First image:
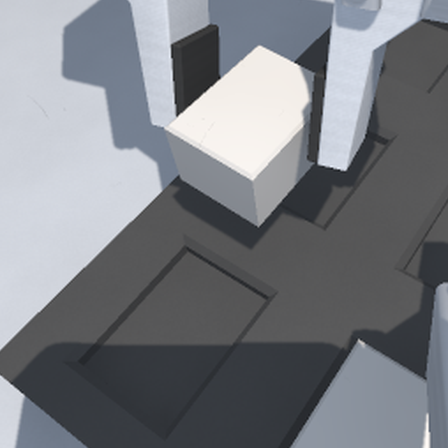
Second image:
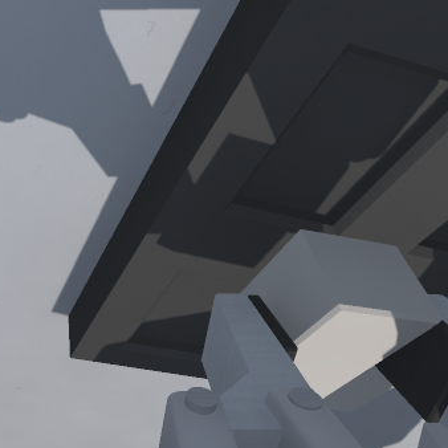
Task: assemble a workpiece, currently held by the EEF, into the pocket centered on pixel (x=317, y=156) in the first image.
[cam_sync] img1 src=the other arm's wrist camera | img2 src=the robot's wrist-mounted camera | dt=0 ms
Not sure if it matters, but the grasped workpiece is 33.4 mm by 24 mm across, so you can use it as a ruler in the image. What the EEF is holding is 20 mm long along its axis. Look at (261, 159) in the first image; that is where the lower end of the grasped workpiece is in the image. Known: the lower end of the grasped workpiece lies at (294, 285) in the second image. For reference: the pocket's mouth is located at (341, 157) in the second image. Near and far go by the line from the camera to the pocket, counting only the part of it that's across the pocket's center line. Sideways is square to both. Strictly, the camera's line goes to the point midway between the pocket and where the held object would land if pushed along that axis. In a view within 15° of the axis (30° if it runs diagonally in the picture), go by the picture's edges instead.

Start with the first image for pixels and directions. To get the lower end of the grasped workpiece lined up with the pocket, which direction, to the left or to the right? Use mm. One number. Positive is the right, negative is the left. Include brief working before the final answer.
Leading end at (261, 159), pocket at (317, 156)
Gap along the axis ≈ 19.7 mm
Pushed straight in, it lands at (270, 203)
Its miss has a component of 53.0 px to the left
Scale that way ≈ 3.36 px/mm
Offset = 53.0 / 3.36 = 15.8 mm
=> 15.8
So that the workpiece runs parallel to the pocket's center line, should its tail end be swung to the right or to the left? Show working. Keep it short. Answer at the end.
Leading end at (261, 159)
20 mm back along its center line: (255, 105)
If it were straight, that would be at (250, 103)
The difference has a component of 5.2 px to the right
At about 4.47 px/mm, that's 5.2 / 4.47 = 1.2 mm
Its tail end leans asin(1.2 / 20) = 3° that way, so its leading end points to the left
=> left
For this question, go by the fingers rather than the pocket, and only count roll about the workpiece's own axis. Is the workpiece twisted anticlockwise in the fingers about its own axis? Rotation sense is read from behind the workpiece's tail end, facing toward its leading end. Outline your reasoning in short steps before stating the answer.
Across its leading end, its midline runs from (227, 140) to (297, 180)
Square in the fingers, that would run from (221, 148) to (302, 171)
So it's rolled about 16° clockwise
=> no
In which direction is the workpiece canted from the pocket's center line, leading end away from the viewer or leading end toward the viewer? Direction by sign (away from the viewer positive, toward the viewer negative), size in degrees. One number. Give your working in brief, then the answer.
Leading end at (261, 159)
20 mm back along its center line: (255, 105)
If it were straight, that would be at (250, 103)
The difference has a component of 2.6 px toward the viewer
At about 3.14 px/mm, that's 2.6 / 3.14 = 0.8 mm
Its tail end leans asin(0.8 / 20) = 2° that way, so its leading end points away from the viewer
=> 2
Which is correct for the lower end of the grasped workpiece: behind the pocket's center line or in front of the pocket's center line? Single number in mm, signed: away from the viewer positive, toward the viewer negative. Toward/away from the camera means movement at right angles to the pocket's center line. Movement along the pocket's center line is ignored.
-15.5
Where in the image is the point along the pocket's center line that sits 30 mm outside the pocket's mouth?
(313, 82)
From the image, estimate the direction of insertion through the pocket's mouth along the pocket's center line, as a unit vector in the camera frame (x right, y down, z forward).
[0.00, 0.56, 0.83]
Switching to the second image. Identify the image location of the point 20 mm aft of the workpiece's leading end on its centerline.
(328, 359)
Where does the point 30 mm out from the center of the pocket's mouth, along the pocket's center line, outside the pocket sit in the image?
(397, 256)
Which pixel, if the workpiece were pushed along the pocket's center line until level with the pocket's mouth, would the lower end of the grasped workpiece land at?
(272, 226)
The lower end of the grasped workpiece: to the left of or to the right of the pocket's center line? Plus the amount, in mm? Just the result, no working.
left, 18.7 mm
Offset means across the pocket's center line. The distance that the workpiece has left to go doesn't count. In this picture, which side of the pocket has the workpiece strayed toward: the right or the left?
It has strayed toward the left.
